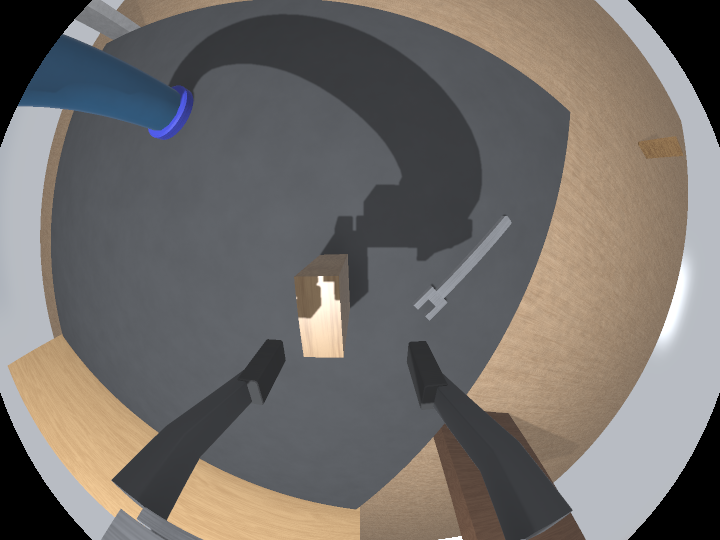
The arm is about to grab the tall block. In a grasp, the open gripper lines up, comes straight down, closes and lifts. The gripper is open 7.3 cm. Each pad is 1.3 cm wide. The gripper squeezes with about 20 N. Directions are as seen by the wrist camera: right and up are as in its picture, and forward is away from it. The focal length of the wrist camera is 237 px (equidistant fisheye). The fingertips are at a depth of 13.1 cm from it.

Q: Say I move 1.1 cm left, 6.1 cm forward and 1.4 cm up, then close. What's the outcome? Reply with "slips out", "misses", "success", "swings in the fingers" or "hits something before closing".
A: success

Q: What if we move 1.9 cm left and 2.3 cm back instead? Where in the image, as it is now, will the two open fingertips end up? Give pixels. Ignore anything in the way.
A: [239, 361] and [378, 369]

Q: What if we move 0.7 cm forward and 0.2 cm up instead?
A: [287, 344] and [405, 346]

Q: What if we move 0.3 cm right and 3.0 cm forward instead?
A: [301, 337] and [403, 338]

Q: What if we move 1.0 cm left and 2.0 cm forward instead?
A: [280, 340] and [387, 343]

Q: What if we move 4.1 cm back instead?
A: [257, 380] and [425, 384]

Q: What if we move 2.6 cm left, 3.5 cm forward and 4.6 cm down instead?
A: [272, 387] and [362, 392]

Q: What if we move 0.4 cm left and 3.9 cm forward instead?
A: [294, 334] and [391, 335]

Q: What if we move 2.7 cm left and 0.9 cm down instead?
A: [246, 360] and [360, 367]
